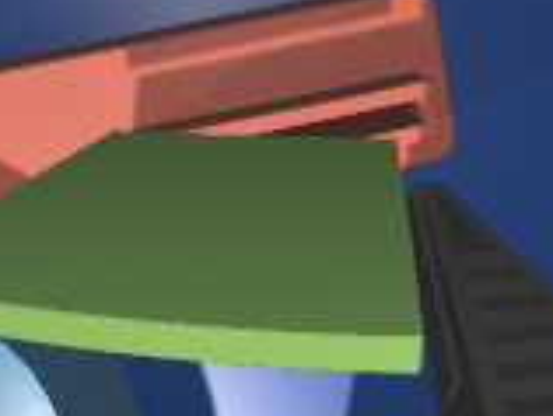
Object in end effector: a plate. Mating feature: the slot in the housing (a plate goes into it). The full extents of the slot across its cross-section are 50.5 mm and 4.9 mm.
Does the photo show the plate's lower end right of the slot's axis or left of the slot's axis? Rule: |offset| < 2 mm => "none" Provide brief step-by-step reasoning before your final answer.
Tip at (251, 144), slot at (288, 140)
Gap along the axis ≈ 6.9 mm
Pushed straight in, it lands at (249, 136)
Its miss has a component of 38.8 px left
Scale that way ≈ 5.57 px/mm
Offset = 38.8 / 5.57 = 7.0 mm
=> left
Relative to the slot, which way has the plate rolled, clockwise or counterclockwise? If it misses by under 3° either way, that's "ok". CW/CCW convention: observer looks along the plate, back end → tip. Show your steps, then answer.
Across its tip, its midline runs from (114, 138) to (396, 147)
Matched to the slot, that would run from (117, 164) to (394, 120)
So it's rolled about 11° clockwise
=> clockwise
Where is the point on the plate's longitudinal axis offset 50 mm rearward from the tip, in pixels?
(183, 235)
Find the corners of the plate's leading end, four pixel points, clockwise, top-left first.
(114, 129), (396, 138), (396, 157), (115, 147)
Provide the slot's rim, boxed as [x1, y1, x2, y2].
[147, 98, 424, 180]
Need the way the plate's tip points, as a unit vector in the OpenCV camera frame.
[0.19, -0.06, 0.98]
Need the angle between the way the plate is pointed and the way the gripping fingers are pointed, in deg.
33°
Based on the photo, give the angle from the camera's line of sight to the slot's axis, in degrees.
13°
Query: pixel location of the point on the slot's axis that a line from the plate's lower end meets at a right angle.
(292, 148)
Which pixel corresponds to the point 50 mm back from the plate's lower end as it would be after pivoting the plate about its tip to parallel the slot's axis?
(283, 238)
